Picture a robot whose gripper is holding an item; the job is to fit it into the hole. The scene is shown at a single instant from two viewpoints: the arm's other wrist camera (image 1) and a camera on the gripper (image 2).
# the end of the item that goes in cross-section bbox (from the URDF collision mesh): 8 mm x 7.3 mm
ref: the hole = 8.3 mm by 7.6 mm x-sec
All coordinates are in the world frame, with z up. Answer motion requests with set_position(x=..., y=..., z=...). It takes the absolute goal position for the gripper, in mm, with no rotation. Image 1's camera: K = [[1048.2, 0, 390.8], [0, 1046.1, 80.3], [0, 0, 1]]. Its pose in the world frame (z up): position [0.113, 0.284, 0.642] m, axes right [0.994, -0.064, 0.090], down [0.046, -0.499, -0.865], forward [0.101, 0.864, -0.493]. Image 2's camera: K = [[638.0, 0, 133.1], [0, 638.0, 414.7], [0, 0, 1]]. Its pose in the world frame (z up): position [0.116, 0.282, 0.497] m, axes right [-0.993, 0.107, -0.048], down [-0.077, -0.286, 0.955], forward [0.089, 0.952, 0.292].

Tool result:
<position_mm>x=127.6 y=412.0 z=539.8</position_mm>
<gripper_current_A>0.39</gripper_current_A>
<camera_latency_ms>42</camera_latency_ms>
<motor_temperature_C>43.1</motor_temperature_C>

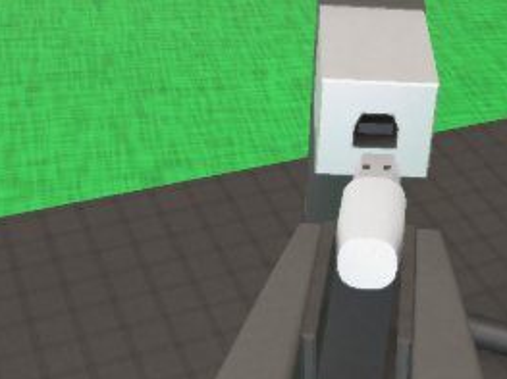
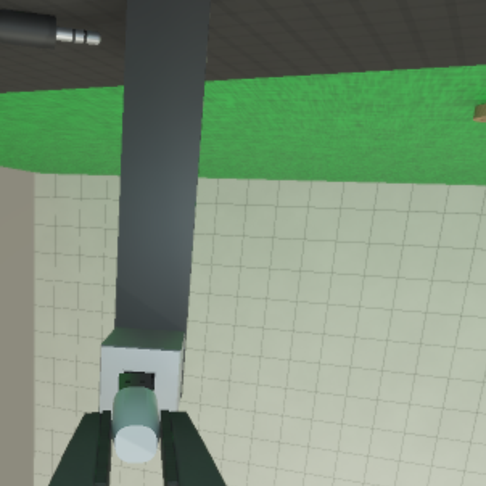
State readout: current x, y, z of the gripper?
x=127.6 y=412.0 z=539.8
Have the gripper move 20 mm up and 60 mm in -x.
set_position(x=67.6, y=412.0, z=559.8)
